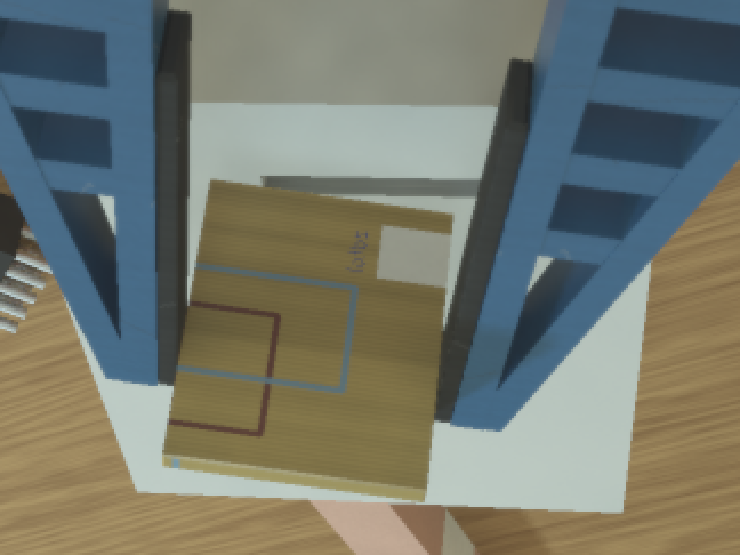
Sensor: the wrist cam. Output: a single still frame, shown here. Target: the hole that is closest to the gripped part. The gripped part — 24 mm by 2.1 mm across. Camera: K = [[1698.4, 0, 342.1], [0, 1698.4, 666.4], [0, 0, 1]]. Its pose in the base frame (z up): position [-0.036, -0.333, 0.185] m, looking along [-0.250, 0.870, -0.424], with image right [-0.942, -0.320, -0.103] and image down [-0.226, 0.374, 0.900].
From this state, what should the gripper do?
Turn the gripped part 10° anticlockwise, as seen from its tail end. Move the gripped part 4 mm to the right and 8 mm further from the camera. Then guide it straight in.
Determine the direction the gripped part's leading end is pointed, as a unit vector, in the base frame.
[0.00, 0.00, -1.00]
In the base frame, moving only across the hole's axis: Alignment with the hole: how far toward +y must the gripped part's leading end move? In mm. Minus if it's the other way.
6
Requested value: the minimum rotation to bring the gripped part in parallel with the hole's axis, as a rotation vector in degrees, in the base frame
[0, 0, 0]
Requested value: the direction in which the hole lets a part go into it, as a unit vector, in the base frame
[0.00, 0.00, -1.00]
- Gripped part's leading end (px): [331, 202]
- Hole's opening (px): [378, 186]
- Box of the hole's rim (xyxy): [260, 175, 496, 198]
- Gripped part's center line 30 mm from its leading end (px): [296, 461]
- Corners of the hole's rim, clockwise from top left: [260, 175], [496, 179], [496, 198], [263, 193]
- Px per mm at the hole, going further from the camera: 6.5
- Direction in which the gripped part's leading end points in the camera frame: [0.10, -0.90, 0.42]
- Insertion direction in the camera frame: [0.10, -0.90, 0.42]
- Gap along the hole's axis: 9 mm
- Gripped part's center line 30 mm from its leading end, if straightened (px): [296, 461]
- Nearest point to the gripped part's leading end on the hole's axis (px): [369, 256]
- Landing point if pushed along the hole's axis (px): [341, 130]
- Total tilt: 0°
